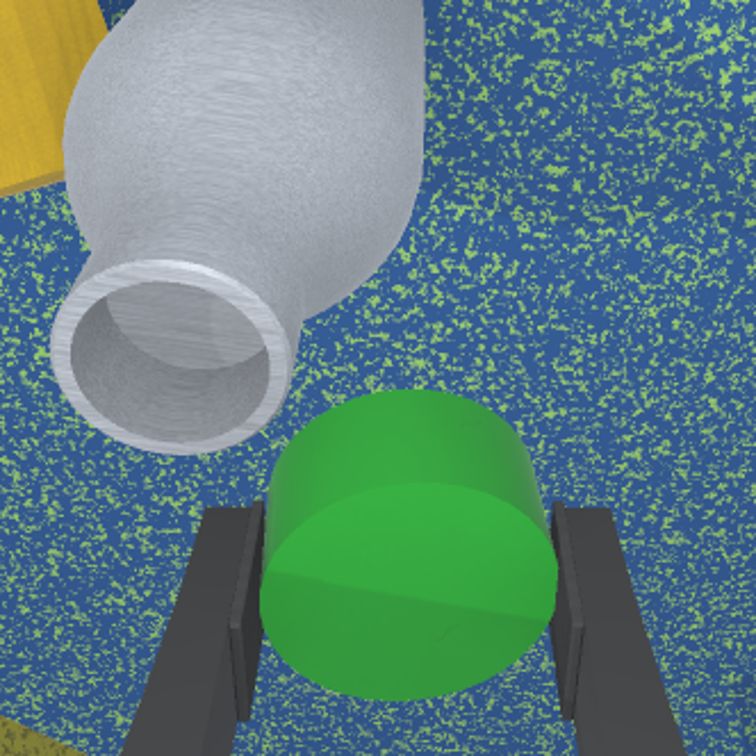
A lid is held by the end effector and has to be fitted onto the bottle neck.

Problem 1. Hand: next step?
Swing the lid's tail end 5 deg to the left, pivoting on its leading end. Move the lid 28.3 mm to the left and 12.4 mm nearer to the camera. Then guide it straight on.

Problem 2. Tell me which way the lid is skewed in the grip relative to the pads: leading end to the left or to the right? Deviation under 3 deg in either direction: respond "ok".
Left

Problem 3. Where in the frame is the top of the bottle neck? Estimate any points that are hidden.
[170, 365]

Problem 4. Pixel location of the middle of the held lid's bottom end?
[403, 494]

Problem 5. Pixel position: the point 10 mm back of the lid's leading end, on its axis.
[408, 562]

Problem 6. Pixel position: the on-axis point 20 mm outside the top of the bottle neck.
[121, 500]

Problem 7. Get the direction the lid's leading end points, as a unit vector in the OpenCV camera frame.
[-0.10, -0.42, 0.90]

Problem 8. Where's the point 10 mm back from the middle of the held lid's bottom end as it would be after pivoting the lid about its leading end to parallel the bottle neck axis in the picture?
[401, 563]

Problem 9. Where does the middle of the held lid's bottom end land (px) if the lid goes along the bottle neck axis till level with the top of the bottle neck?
[403, 486]
